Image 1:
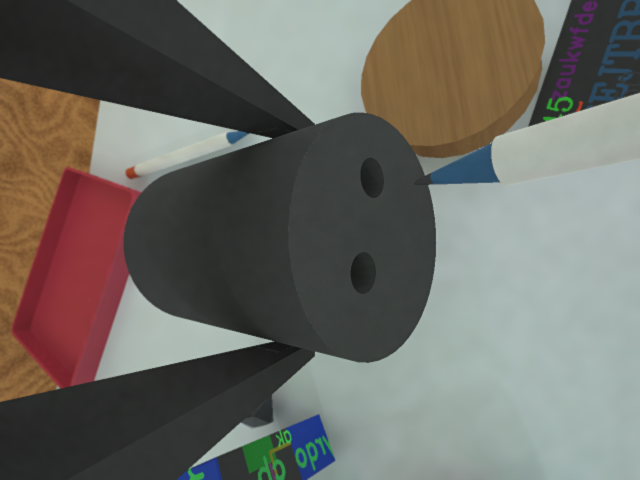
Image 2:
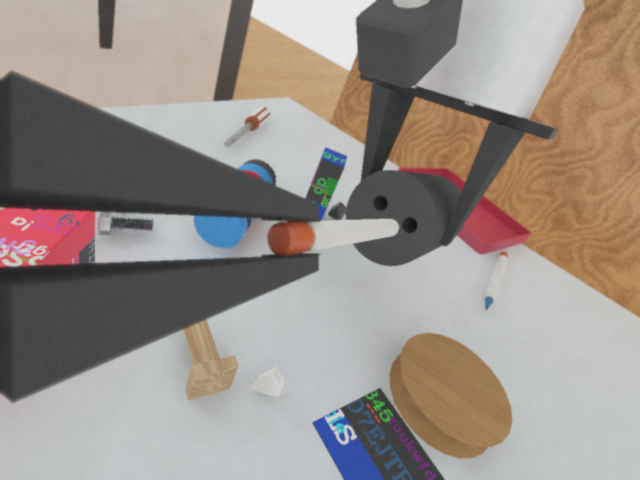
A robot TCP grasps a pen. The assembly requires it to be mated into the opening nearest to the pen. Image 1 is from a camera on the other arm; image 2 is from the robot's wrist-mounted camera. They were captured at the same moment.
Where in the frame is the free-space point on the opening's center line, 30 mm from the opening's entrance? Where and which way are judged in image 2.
[390, 230]
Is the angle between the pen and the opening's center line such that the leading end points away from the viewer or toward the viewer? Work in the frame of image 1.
Away
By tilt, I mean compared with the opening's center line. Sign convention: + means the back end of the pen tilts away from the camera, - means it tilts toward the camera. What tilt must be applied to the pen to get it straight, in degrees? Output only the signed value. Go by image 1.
+5
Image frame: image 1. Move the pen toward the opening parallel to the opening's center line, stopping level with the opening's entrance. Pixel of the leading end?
[375, 188]
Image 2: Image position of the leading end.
[398, 226]
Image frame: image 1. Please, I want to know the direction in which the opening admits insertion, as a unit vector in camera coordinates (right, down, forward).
[-0.73, 0.02, 0.69]
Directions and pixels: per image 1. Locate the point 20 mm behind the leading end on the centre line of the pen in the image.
[509, 159]
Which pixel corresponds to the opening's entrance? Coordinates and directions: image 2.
[409, 225]
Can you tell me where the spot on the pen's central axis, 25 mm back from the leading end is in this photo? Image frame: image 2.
[386, 227]
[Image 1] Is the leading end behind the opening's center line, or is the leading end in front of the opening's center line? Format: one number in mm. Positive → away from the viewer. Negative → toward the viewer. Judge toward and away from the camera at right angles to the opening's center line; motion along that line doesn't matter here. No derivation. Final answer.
+0.6
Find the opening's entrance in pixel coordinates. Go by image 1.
[372, 177]
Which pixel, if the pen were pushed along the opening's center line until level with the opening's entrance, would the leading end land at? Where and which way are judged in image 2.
[405, 225]
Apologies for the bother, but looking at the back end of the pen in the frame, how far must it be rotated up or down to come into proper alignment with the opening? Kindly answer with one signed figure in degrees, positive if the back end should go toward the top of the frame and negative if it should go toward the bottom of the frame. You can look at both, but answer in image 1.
-5°
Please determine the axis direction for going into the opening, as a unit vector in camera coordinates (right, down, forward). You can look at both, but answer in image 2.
[0.53, -0.12, 0.84]
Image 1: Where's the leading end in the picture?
[415, 182]
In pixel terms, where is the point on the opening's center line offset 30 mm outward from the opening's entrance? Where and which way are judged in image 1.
[508, 155]
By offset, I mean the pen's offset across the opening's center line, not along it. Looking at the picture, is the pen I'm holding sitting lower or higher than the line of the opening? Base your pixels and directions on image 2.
higher
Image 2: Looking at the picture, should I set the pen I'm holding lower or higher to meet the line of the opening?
lower
